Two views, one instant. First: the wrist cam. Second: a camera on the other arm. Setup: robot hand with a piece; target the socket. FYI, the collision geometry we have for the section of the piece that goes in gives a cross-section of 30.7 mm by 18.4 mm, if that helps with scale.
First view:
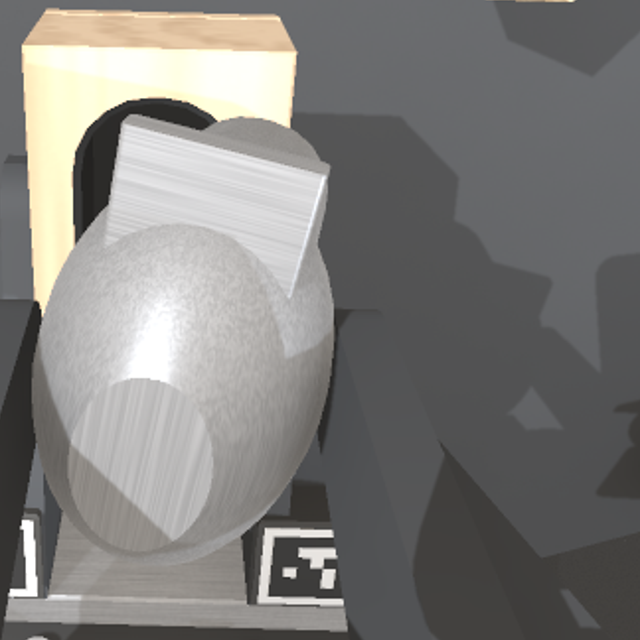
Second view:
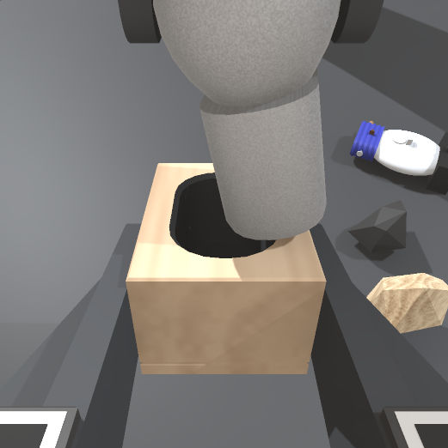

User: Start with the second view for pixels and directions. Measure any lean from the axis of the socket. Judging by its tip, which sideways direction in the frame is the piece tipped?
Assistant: Right

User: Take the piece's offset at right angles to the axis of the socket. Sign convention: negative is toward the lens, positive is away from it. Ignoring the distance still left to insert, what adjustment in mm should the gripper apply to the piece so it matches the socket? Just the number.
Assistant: -1.3

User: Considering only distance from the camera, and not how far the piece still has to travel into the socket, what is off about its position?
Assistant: It is too far from the camera

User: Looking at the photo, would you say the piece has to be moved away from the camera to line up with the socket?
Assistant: No

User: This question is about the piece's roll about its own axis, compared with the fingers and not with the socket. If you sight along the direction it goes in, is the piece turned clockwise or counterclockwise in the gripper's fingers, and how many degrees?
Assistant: Clockwise, 9 degrees

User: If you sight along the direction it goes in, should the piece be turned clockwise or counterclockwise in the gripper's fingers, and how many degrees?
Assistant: Counterclockwise, 9 degrees

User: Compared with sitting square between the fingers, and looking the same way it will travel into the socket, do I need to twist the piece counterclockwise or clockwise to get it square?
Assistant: counterclockwise

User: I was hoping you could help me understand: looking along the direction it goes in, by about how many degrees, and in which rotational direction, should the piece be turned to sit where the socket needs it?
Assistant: 9° counterclockwise

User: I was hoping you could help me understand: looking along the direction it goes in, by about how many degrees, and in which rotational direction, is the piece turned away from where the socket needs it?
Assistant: 9° clockwise

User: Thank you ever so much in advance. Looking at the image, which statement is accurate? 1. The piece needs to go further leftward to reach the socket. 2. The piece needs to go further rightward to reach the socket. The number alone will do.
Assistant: 1
